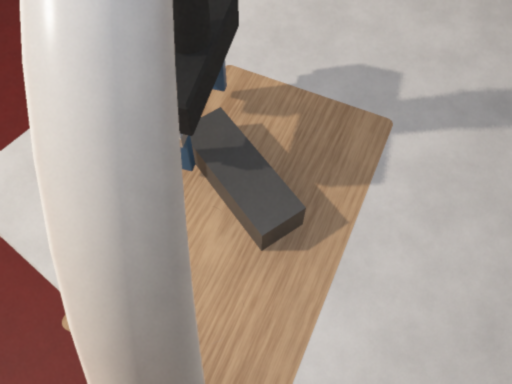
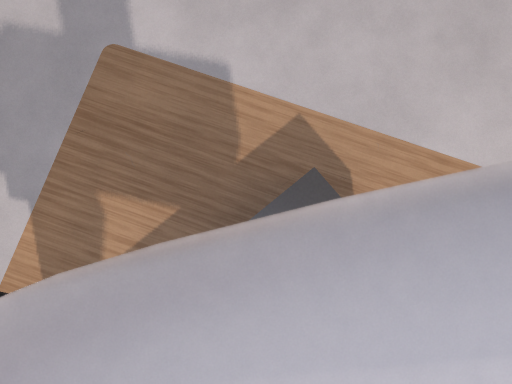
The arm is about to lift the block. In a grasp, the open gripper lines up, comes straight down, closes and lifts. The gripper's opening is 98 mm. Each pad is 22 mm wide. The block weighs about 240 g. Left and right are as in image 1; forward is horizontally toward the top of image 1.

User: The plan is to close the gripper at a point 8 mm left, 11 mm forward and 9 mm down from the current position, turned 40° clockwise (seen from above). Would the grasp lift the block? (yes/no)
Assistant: no
